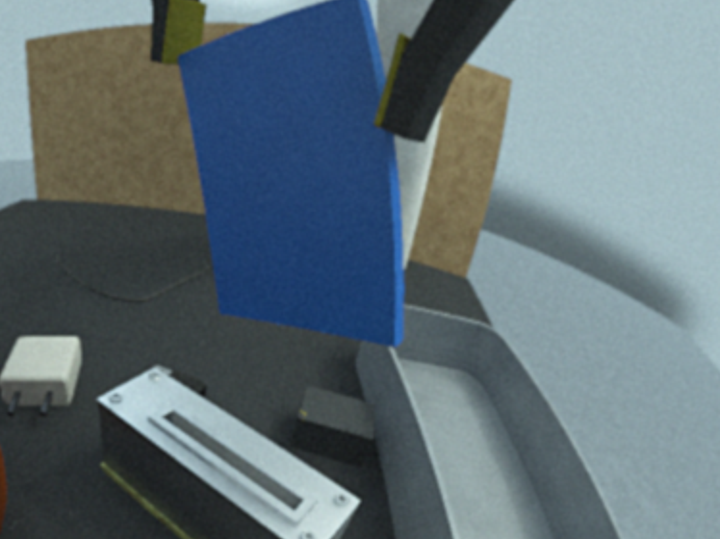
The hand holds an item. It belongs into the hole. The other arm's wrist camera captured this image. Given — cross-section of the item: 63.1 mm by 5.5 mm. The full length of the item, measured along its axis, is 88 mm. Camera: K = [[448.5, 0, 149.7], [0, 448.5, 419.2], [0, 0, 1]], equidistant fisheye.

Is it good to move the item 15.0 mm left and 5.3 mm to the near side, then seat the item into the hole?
No. Tilt the item's rear end 14° right and 10° to the near side, pivoting on its bottom. Roll it 5° counterclockwise, as seen from its rear end. Then make that move, and guide it straight in.

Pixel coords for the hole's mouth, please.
(228, 455)

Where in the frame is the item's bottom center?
(301, 325)

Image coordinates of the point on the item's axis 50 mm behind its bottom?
(283, 152)

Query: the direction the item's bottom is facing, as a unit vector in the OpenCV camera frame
[0.17, 0.87, 0.46]

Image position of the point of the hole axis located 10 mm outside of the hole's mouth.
(231, 435)

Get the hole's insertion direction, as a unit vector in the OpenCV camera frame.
[0.00, 0.75, 0.67]

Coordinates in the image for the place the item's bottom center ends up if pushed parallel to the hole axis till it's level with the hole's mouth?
(270, 454)

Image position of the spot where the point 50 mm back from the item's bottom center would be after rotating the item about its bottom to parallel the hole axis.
(329, 155)

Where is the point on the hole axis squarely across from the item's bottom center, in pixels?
(249, 323)

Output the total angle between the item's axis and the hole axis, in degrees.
17°
